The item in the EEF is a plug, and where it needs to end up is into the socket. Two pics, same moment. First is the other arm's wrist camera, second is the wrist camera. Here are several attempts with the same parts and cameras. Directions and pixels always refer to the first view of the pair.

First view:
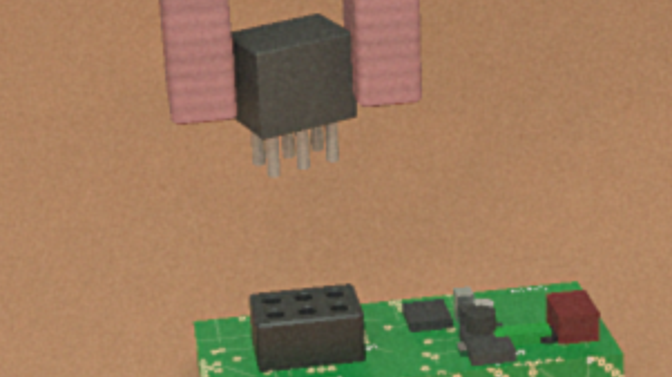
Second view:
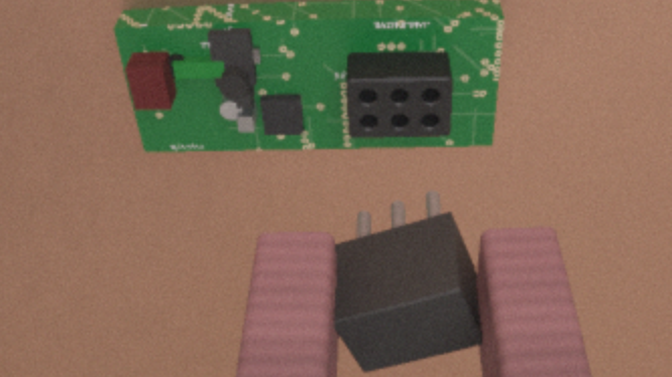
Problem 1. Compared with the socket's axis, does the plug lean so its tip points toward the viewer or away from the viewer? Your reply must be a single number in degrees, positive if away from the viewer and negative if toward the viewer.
3
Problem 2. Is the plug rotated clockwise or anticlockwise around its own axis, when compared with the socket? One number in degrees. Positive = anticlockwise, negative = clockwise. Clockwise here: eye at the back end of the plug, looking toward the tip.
20
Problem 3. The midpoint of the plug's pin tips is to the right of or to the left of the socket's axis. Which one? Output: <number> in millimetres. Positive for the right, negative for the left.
-0.1
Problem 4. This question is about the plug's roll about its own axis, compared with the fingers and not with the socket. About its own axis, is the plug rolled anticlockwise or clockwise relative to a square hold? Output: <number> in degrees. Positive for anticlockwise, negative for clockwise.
20

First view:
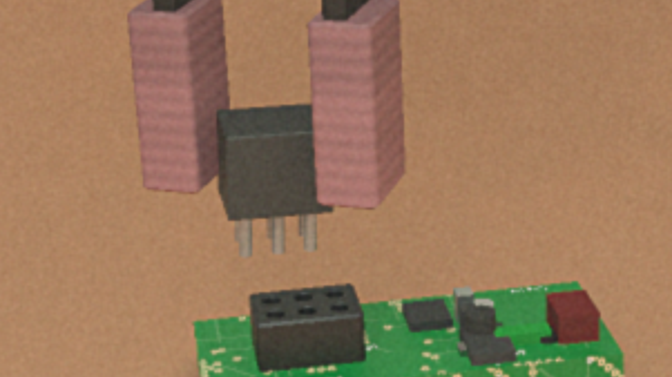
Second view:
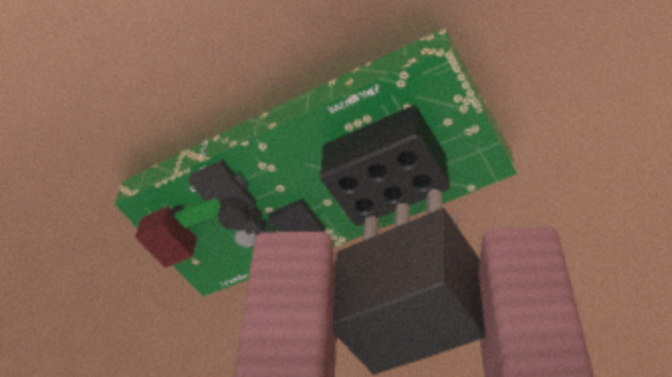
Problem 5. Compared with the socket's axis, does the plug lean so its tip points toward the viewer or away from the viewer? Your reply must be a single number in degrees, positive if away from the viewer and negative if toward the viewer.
3
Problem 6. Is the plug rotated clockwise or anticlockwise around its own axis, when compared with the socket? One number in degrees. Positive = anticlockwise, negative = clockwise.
3
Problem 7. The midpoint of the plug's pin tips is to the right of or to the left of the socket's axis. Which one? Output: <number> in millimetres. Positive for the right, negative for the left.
-4.1
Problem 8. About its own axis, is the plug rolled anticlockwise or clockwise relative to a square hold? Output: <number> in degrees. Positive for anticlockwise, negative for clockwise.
30

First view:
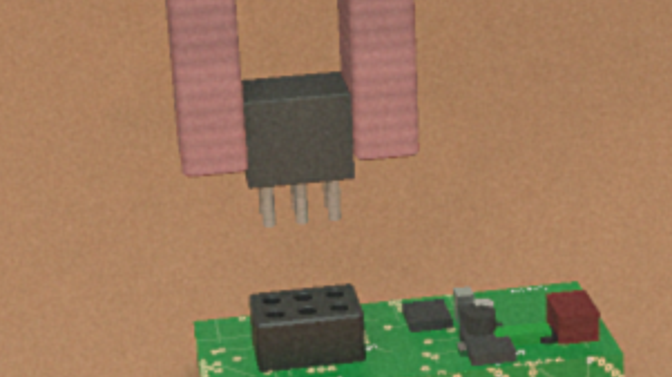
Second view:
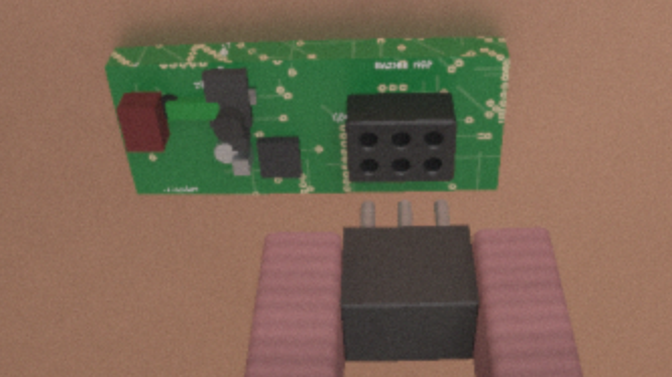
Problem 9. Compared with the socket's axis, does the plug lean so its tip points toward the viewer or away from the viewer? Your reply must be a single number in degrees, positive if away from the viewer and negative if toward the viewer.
0
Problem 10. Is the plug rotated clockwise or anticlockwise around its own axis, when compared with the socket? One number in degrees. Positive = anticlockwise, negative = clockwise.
0
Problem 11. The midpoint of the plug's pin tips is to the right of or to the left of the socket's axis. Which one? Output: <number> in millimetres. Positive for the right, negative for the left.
0.0
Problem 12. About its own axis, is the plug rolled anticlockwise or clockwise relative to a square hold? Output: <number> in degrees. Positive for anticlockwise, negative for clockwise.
0
